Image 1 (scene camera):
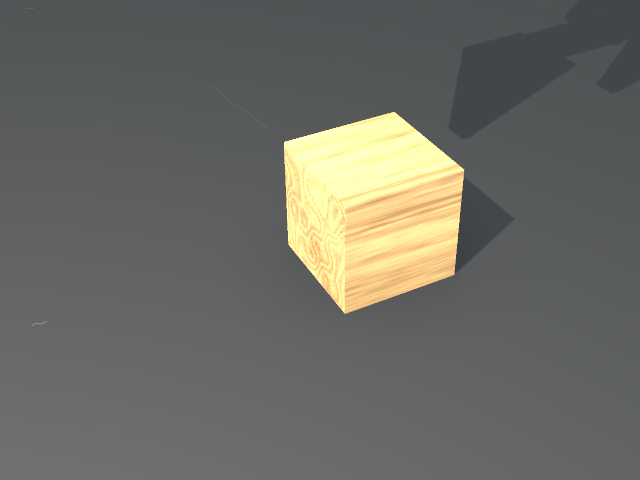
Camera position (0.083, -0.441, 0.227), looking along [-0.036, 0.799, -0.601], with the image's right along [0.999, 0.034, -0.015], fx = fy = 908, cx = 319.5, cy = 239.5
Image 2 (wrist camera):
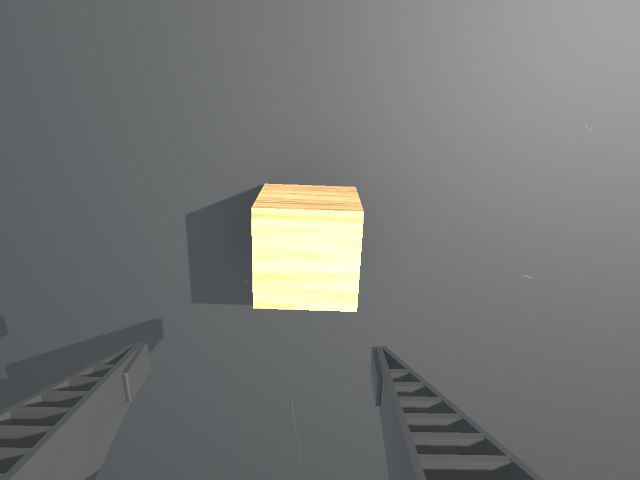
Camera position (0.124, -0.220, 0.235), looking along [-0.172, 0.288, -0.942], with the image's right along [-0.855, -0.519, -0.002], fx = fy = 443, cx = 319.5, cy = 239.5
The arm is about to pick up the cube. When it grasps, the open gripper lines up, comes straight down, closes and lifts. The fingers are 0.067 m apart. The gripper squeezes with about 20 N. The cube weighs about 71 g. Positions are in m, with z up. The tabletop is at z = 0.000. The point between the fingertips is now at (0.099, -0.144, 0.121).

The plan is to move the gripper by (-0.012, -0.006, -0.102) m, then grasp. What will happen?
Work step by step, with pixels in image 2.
Open fingertips: (246, 243) and (375, 245)
Their height above the table: 0.019 m
Way in: clear.
The fingers overlap it by 0.030 m from their tips.
Width at the pads: 0.048 m
Once gripped, the pads press on it head-on.
Weight: about 71 g
Center of mass: (307, 243), 0.003 m horizontally from the middle of where it's gripped
The pads can hold that.
Answer: It's held firmly, and lifts cleanly.
